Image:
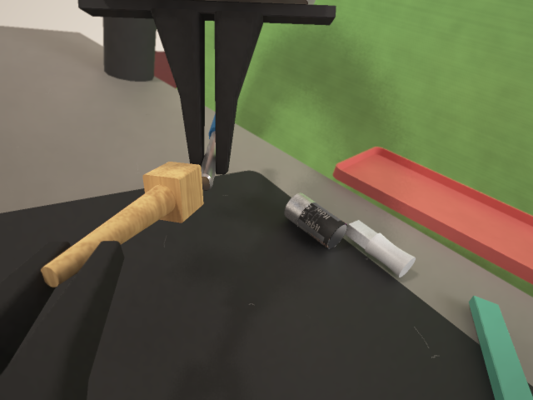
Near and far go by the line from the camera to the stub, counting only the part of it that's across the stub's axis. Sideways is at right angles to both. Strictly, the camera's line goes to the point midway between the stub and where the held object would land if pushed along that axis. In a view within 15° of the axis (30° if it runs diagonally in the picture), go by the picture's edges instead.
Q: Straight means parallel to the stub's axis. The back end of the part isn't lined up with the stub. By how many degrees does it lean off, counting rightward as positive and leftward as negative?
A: -20°
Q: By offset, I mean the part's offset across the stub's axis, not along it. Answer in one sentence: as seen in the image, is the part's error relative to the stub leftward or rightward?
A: Its error is leftward.
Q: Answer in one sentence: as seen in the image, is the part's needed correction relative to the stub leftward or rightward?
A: Its needed correction is rightward.
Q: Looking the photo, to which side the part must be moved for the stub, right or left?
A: Right
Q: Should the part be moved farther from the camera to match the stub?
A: Yes
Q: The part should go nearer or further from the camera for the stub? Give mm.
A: Further, 1 mm.
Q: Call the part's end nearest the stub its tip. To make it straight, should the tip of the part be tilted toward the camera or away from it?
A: The tip should be tilted 4° toward the camera.
